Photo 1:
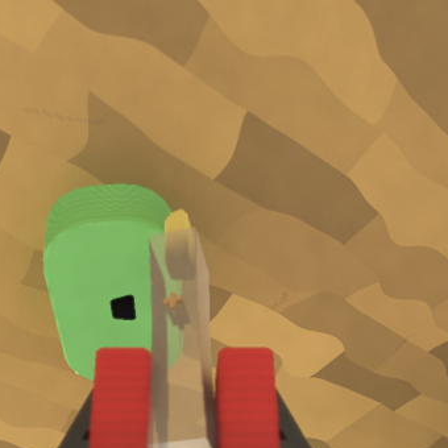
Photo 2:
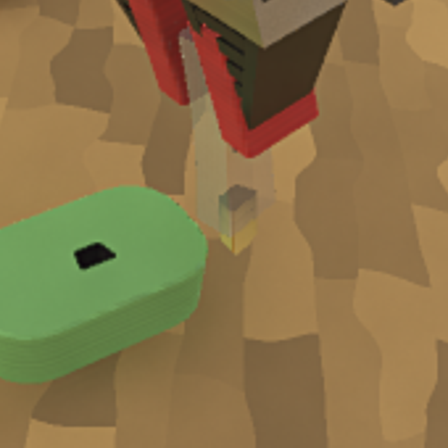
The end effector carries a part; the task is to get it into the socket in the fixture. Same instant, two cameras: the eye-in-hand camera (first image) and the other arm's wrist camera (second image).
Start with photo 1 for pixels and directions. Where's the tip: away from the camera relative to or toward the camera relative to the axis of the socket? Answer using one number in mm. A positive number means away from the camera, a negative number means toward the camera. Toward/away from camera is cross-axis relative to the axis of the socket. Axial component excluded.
-23.8
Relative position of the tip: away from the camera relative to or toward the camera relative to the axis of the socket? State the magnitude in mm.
Toward, 23.8 mm
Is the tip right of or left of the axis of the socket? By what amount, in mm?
Right, 13.4 mm
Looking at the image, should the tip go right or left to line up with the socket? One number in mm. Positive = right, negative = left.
-13.4
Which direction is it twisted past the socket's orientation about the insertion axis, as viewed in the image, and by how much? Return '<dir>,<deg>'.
counterclockwise,13
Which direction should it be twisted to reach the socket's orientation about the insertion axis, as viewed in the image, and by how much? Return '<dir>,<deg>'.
clockwise,13
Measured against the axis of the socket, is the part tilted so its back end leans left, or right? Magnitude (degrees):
Left, 5°
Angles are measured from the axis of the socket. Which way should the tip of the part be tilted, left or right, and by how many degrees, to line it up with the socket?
Left, 5 degrees
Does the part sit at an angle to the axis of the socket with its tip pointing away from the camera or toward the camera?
Toward
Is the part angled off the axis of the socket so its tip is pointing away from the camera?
No
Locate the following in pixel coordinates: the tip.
(178, 217)
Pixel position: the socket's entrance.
(123, 308)
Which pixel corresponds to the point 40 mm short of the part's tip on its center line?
(184, 402)
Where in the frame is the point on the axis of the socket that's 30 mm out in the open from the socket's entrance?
(130, 417)
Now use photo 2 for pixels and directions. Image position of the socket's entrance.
(92, 254)
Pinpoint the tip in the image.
(237, 246)
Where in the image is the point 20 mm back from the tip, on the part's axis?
(234, 167)
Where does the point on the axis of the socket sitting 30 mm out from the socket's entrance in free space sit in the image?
(98, 130)
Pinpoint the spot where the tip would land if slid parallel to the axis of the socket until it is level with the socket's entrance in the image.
(236, 254)
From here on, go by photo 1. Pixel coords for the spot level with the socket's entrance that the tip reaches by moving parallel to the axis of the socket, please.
(177, 210)
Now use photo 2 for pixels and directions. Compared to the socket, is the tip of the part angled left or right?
Right.
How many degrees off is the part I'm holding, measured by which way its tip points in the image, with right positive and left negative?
10°
